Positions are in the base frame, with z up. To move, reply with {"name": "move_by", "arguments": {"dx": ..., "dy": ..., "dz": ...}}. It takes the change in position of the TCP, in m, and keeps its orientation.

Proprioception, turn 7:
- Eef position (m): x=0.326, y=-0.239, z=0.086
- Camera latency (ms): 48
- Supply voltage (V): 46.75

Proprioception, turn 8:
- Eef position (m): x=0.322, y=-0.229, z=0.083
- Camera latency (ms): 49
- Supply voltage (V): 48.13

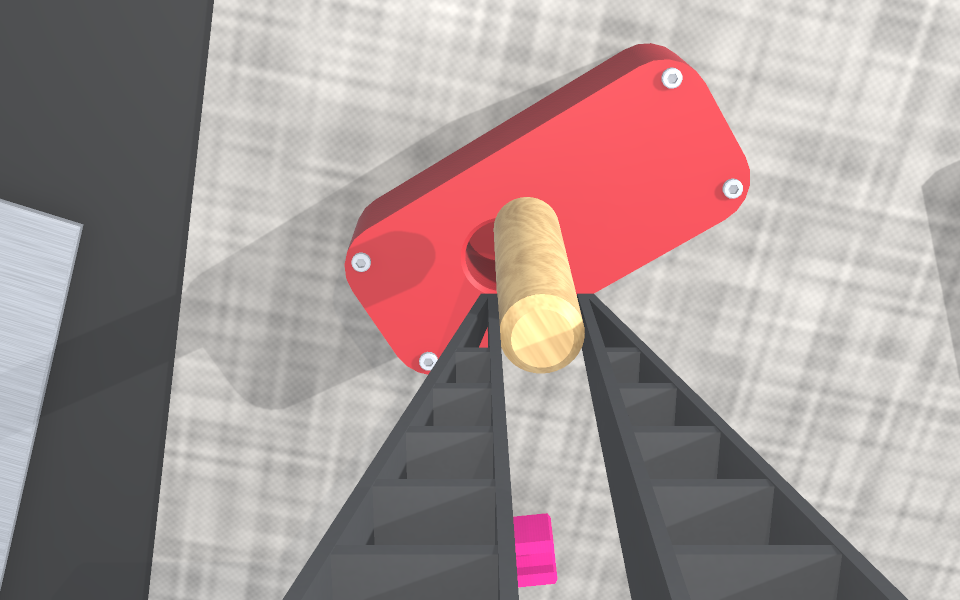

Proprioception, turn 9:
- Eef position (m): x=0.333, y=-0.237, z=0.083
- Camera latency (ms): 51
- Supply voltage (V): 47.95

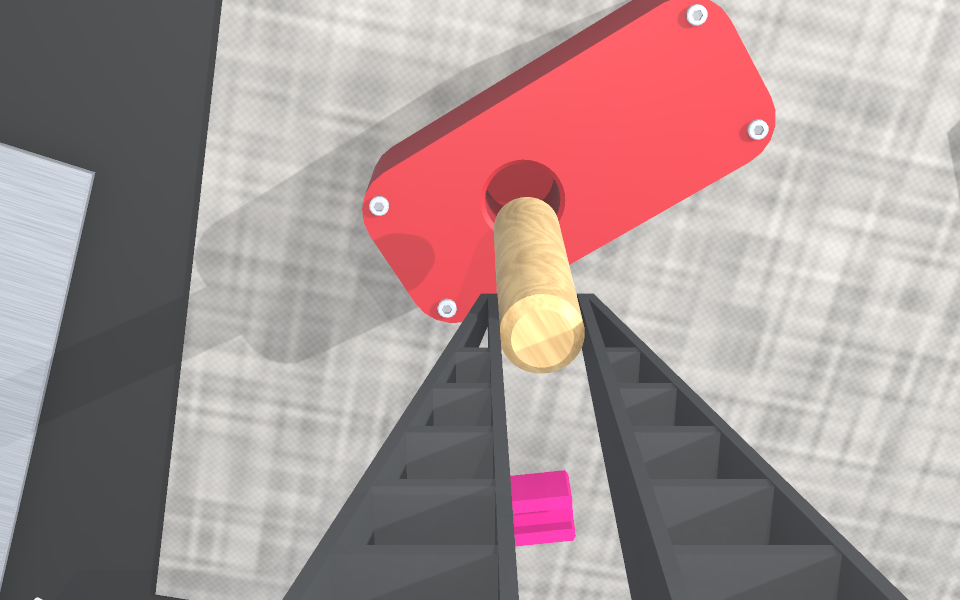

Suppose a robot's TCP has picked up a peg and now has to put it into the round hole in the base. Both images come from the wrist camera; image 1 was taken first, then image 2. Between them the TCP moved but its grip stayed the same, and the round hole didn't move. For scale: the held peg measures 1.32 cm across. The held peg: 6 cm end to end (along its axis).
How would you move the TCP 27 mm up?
{"name": "move_by", "arguments": {"dx": 0.000, "dy": 0.000, "dz": 0.027}}

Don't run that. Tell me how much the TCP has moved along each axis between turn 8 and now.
x=0.011, y=-0.008, z=0.000

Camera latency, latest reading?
51 ms
